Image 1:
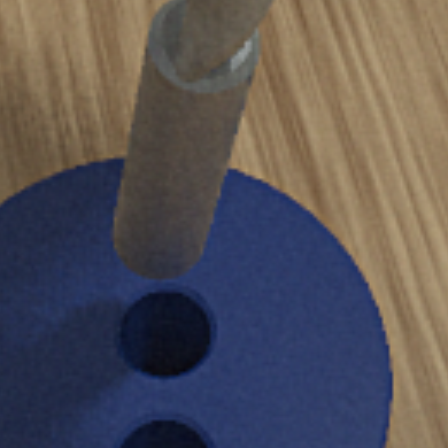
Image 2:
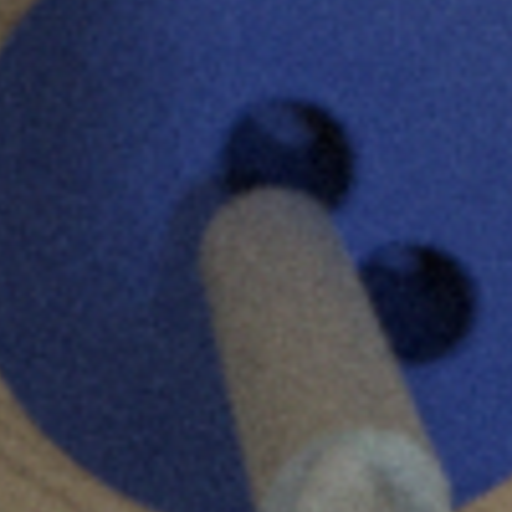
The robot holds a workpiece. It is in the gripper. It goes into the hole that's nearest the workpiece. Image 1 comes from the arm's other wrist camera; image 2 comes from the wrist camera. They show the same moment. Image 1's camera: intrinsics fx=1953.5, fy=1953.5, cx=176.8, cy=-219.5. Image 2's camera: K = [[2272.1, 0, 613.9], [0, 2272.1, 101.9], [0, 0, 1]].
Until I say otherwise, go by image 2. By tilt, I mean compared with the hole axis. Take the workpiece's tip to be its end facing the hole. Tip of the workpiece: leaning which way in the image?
Left
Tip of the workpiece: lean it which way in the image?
Right
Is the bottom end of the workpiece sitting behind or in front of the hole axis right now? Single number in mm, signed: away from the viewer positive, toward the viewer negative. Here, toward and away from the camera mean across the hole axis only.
0.0
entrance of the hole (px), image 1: (165, 330)
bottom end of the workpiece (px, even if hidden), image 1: (158, 238)
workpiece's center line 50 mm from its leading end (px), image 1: (204, 41)
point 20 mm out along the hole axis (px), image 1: (159, 255)
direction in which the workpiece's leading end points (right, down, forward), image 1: [-0.10, 0.57, 0.82]
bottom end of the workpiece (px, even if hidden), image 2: (269, 252)
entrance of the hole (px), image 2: (287, 167)
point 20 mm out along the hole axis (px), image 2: (272, 235)
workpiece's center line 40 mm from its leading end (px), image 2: (335, 449)
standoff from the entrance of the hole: 24.5 mm
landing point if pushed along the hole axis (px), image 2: (287, 168)
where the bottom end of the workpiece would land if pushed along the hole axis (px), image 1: (165, 331)
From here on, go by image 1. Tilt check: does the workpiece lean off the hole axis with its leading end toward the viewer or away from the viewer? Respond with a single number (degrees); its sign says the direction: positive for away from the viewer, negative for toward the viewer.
7
